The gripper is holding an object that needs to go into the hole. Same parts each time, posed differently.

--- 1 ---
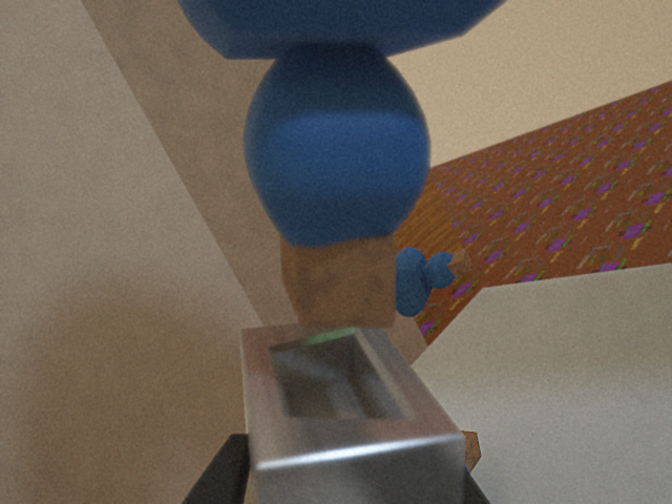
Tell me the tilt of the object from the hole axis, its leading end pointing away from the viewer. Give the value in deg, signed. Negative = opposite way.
-0.1
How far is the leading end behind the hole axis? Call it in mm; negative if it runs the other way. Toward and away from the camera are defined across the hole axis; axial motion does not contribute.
0
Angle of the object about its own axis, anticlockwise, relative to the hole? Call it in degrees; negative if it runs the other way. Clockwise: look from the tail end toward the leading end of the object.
0.0
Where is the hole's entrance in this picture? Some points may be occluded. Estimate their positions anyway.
x=329, y=370

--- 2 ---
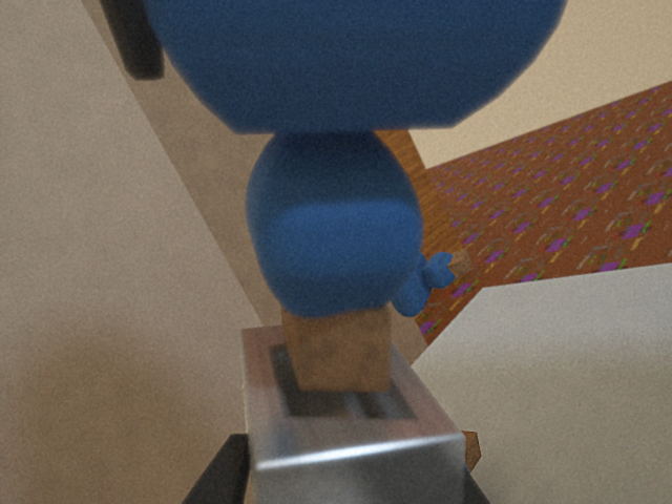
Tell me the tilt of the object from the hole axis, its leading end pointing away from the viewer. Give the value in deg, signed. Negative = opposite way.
0.0
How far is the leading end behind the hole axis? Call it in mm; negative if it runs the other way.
1
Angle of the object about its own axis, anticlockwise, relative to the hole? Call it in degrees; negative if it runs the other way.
0.0
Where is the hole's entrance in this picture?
x=329, y=370

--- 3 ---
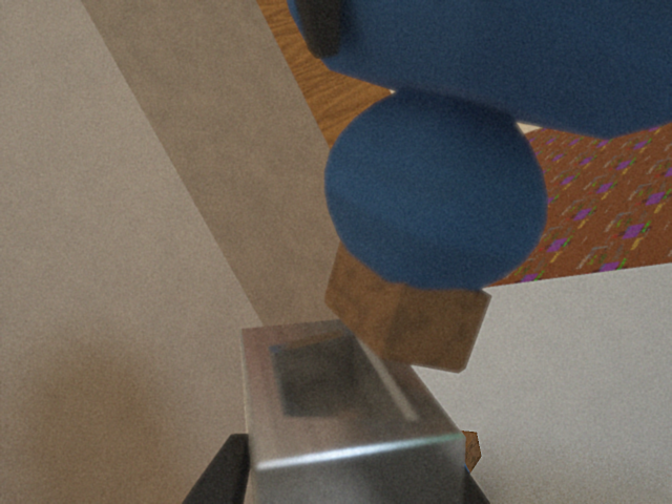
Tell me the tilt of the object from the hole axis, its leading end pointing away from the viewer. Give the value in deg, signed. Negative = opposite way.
-1.3
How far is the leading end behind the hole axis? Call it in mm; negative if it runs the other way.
1
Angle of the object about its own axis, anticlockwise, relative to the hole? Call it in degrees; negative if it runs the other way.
13.8
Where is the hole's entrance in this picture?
x=329, y=370

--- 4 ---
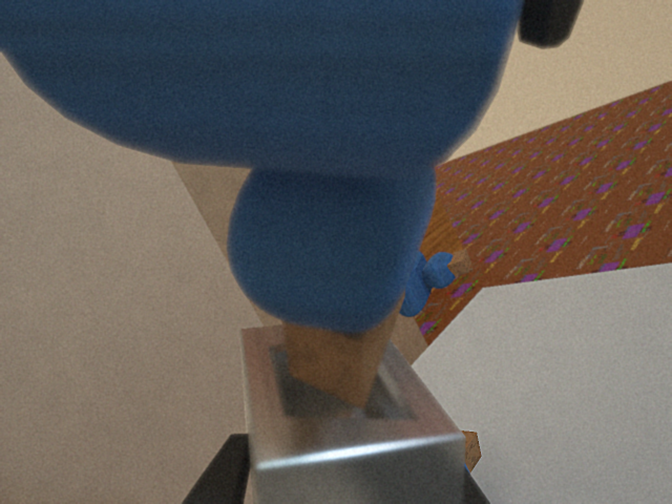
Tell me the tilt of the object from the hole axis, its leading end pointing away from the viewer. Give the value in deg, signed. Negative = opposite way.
15.7
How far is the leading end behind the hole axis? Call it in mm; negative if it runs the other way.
1
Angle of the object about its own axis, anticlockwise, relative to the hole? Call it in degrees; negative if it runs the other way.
-30.8
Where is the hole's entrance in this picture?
x=329, y=370

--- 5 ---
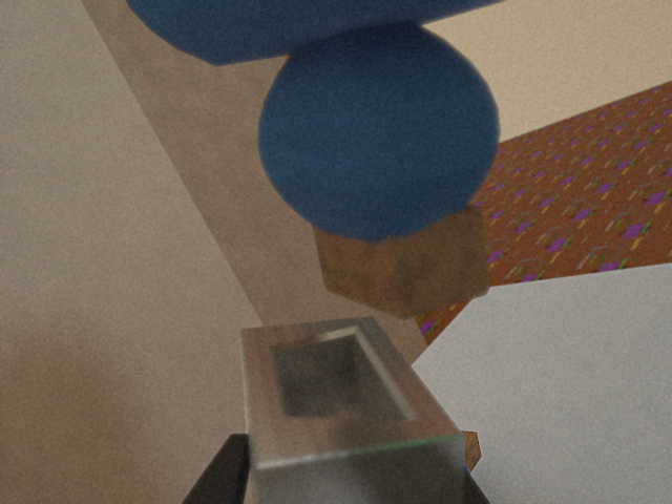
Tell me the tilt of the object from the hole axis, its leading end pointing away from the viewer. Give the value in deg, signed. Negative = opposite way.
2.2
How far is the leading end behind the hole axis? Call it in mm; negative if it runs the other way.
-1
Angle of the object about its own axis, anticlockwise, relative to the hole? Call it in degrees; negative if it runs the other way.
21.2
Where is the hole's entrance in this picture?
x=329, y=370
